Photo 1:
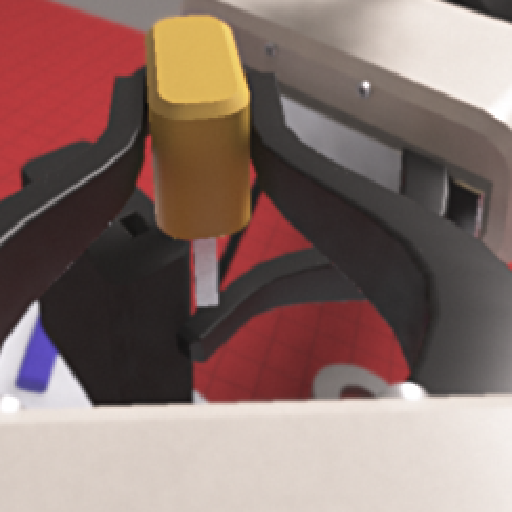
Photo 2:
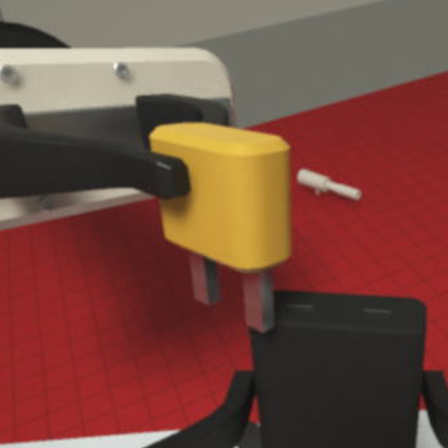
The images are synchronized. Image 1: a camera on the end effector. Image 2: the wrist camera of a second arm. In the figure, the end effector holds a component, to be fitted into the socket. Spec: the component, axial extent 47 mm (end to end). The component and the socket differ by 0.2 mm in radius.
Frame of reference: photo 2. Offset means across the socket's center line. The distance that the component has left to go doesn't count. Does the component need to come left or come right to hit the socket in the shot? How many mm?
Right, 28.3 mm

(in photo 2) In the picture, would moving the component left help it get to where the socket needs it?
No

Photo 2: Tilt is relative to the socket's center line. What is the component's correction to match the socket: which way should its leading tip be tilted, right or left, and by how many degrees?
Right, 1.9 degrees

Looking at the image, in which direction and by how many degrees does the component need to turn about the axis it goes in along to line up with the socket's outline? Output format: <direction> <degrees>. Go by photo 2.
counterclockwise 30.8

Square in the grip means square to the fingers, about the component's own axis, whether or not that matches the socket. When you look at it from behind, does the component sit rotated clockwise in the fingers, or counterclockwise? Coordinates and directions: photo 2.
counterclockwise

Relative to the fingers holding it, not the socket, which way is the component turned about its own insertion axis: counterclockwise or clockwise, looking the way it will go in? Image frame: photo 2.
Counterclockwise

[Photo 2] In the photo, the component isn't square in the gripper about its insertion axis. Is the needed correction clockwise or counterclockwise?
Clockwise
